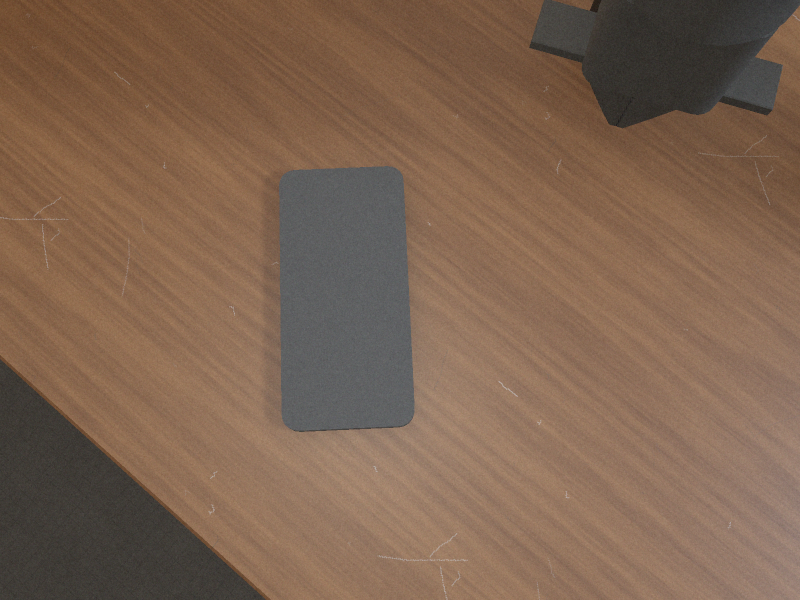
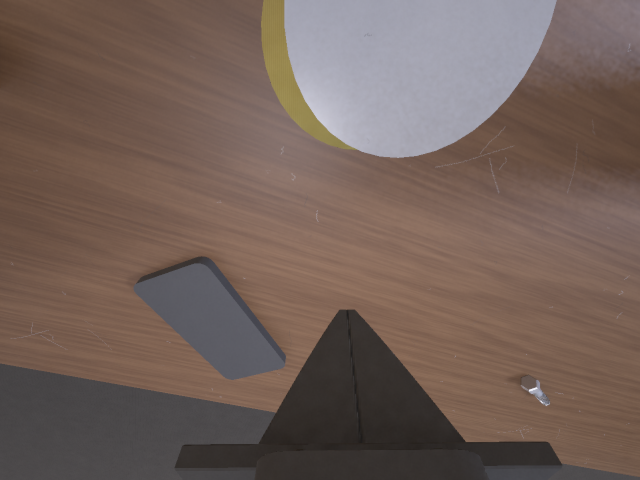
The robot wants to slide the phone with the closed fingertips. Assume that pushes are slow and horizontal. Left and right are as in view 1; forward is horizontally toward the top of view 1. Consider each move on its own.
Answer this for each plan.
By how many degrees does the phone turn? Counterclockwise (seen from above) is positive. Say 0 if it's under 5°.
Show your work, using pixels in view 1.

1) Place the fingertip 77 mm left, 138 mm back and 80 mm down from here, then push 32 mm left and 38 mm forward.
Center of mass: [345, 295]
Path: [452, 419] to [394, 350]
Looking along the push, its line passes 1 mm right of the center of mass.
The fingertip meets that side 53° from head-on, so it slides along it, and the force ends up left of the center of mass.
That turns it clockwise.
Answer: -10

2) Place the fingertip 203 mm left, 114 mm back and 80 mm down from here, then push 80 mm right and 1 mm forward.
Center of mass: [345, 295]
Path: [222, 376] to [367, 374]
Looking along the push, its line passes 45 mm right of the center of mass.
Pushing on the right turns it counterclockwise.
Answer: 30

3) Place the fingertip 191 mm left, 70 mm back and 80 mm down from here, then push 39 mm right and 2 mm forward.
Center of mass: [345, 295]
Path: [246, 298] to [316, 295]
The line of the push goes through the center of mass.
That leaves almost no lever to turn it.
Answer: 0
